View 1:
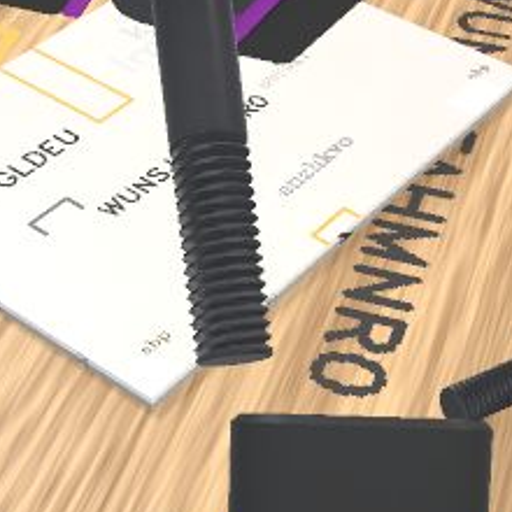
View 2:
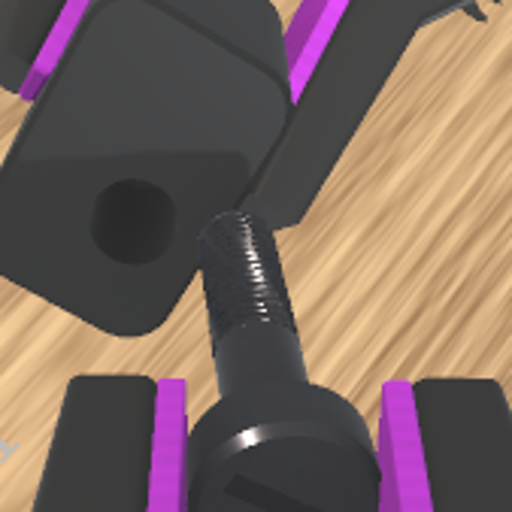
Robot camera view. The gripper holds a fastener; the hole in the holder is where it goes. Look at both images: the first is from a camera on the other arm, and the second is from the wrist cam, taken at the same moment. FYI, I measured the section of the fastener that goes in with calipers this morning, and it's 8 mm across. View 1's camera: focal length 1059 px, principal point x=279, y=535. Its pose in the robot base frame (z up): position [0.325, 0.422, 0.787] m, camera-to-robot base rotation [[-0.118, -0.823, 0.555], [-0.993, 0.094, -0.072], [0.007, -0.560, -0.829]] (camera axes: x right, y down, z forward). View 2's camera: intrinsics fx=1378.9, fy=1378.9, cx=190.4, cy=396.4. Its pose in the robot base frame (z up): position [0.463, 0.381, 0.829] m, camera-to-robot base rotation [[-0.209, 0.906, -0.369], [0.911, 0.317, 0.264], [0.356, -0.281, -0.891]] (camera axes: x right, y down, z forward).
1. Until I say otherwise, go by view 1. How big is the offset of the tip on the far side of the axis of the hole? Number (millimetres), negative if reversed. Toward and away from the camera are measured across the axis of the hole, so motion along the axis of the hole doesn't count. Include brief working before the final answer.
View 1: tip at x=234, y=360, hole at x=326, y=415
View 2: tip at x=235, y=242, hole at x=133, y=222
Let g be the gap along the axis, d the offset away from view 1's camera, and s the offset to the right in view 1
s ≈ -9.4 mm
In view 1 it looks 5.0 mm out along the axis: 1.0 g = 5.0
In view 2 it looks -0.1 mm out along the axis: 0.35 g + 0.89 d - 0.28 s = -0.1
Solving: g = 5.0 mm, d = -5.0 mm
Answer: -5.0

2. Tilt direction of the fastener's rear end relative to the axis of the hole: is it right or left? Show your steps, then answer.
Tip at x=234, y=360
30 mm back along its center line: x=197, y=50
If it were straight, that would be at x=243, y=39
The difference has a component of 47.3 px left
At about 10.47 px/mm, that's 47.3 / 10.47 = 4.5 mm
Its rear end leans asin(4.5 / 30) = 9° that way, so its tip points right
Answer: left

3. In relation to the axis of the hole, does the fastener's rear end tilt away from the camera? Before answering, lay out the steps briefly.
If it were straight, the fastener would be seen about 93° from end-on
It's seen about 97° from end-on
Its rear end leans 97 - 93 = 4° away from the camera, so its tip points toward the camera
Answer: yes
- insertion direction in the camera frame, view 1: [-0.03, 0.99, 0.12]
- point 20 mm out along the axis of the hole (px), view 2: x=119, y=298
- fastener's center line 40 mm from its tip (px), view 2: x=284, y=493
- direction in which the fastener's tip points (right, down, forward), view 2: [-0.07, -0.58, 0.82]
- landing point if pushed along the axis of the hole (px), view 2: x=235, y=225
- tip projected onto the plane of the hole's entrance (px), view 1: x=233, y=412

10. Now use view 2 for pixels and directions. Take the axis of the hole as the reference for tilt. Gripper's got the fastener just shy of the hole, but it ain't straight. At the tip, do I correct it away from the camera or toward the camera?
Away

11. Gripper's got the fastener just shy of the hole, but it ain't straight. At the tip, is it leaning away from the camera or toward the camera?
Toward
